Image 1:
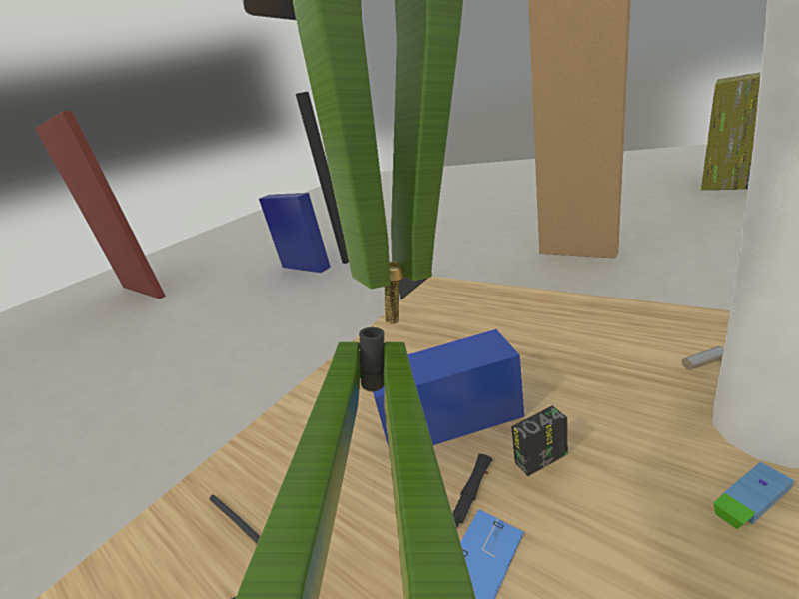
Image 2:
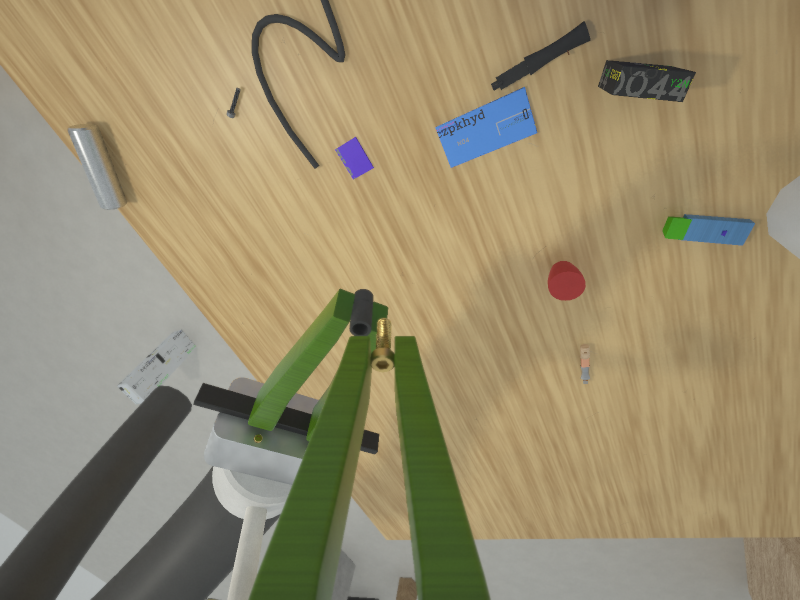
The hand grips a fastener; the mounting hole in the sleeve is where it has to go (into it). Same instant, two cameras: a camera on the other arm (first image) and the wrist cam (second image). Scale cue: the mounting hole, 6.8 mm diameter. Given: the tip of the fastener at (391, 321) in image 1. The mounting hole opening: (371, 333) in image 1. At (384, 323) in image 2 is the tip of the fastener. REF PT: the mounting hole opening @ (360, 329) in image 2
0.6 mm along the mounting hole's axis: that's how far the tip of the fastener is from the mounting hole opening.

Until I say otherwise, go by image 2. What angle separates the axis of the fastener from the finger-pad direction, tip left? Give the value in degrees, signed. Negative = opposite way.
-1

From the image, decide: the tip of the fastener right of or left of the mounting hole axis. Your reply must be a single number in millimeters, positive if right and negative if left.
+10.1

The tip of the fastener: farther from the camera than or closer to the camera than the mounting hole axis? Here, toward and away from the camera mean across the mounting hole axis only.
Closer
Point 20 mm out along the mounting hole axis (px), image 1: (370, 283)
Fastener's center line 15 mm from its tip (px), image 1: (391, 285)
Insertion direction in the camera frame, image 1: [0.00, 0.92, 0.40]
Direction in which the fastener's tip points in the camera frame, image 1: [0.01, 0.91, 0.41]
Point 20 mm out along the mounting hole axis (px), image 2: (356, 364)
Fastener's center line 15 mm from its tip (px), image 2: (383, 348)
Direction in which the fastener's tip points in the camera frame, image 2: [0.02, -0.61, 0.79]
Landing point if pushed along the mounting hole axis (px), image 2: (384, 322)
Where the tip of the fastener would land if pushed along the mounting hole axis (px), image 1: (391, 322)

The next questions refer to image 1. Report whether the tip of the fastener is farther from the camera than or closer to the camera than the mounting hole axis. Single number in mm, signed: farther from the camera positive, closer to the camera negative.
+8.2
